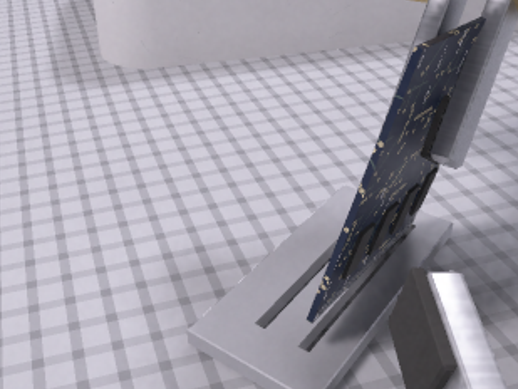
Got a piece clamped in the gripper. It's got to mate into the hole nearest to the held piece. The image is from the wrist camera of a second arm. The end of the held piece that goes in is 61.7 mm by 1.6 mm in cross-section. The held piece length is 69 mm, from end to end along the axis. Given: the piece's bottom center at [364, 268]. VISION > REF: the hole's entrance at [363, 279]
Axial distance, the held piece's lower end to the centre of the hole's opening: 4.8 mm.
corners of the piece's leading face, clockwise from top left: [307, 318], [404, 225], [409, 228], [313, 322]
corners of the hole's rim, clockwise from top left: [406, 221], [416, 225], [309, 352], [297, 346]
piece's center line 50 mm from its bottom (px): [437, 103]
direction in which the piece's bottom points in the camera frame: [-0.17, 0.82, 0.54]
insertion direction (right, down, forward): [0.06, 0.83, 0.55]
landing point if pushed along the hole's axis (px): [363, 281]
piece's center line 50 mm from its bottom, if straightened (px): [386, 100]
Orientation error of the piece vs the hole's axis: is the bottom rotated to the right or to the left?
left
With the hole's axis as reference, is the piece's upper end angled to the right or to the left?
right
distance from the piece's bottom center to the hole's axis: 0.1 cm
